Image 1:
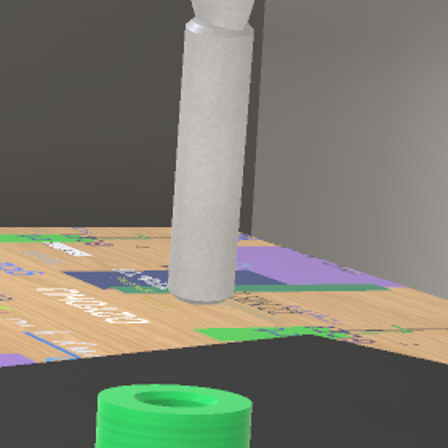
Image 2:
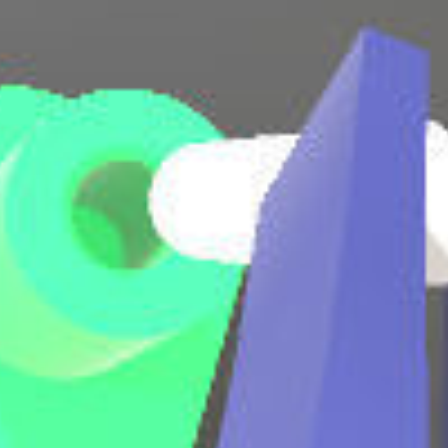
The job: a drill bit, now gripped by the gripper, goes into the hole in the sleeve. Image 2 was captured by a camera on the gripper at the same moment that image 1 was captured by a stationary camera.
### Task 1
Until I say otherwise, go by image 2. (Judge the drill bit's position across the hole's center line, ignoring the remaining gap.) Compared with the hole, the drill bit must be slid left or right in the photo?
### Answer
Left

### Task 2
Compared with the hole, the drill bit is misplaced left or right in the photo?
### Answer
Right

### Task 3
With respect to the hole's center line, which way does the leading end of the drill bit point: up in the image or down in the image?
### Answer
Up

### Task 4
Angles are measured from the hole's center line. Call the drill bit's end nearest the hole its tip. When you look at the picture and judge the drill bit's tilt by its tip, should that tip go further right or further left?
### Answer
The tip should go further left.

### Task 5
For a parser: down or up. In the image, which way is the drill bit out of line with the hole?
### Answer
down

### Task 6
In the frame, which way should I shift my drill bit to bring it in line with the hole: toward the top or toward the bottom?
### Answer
top
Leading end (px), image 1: [200, 295]
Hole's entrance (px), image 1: [175, 399]
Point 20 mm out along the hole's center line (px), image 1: [181, 288]
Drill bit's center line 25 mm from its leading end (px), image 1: [210, 160]
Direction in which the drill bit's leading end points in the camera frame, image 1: [-0.08, 0.92, 0.37]
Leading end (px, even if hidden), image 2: [204, 200]
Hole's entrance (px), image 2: [130, 212]
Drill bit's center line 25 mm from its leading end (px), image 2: [261, 201]
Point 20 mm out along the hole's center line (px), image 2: [180, 175]
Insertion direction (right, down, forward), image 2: [-0.33, 0.23, 0.91]
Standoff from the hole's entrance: 19.0 mm
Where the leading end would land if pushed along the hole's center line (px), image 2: [155, 234]
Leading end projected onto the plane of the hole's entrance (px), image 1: [194, 401]

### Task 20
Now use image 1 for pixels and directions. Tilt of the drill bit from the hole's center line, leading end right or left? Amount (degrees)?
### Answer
Left, 1 degree
